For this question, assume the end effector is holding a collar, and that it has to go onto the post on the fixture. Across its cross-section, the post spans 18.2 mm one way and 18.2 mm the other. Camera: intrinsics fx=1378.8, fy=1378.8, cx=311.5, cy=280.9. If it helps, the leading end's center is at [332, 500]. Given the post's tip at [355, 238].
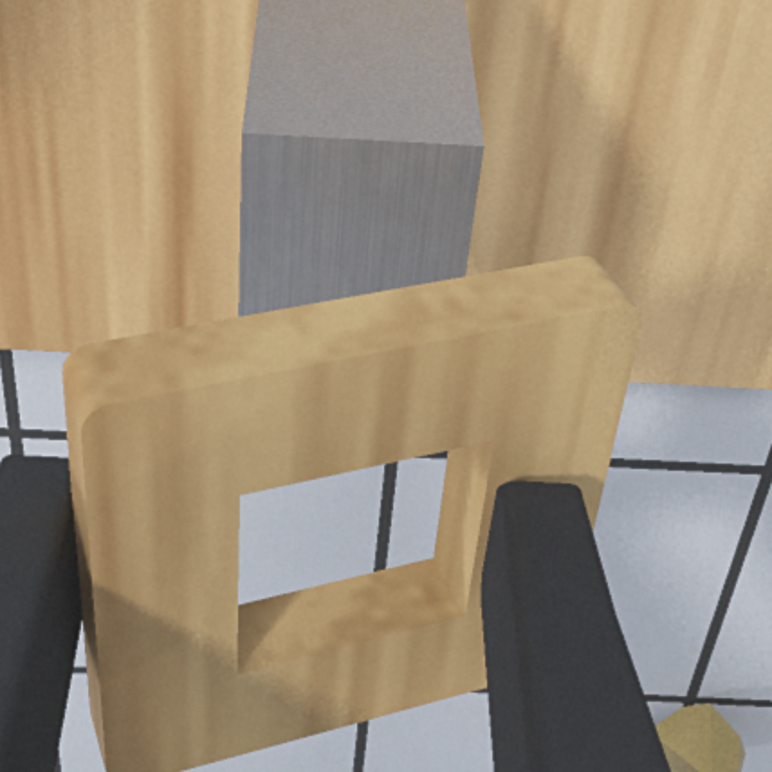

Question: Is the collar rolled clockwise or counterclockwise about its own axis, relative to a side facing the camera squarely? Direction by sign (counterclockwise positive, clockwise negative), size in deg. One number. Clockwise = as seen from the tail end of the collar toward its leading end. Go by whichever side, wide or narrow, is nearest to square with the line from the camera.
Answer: -21

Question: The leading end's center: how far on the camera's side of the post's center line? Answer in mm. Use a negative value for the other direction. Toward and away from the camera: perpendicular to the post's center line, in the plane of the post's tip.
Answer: -13

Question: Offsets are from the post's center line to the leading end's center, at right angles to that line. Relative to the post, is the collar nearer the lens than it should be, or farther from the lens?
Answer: Farther
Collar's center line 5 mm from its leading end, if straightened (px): [331, 550]

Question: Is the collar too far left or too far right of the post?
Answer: left

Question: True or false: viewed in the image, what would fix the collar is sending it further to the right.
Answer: True
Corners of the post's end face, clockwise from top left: [241, 133], [484, 146], [457, 333], [238, 321]
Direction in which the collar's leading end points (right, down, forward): [-0.33, -0.57, 0.75]
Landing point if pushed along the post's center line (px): [334, 364]
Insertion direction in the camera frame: [0.03, -0.61, 0.79]

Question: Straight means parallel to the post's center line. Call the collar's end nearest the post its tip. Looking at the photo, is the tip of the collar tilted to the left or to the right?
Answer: To the left.

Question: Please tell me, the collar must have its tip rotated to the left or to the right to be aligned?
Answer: To the right.
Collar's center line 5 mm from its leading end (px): [355, 547]
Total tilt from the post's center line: 21°
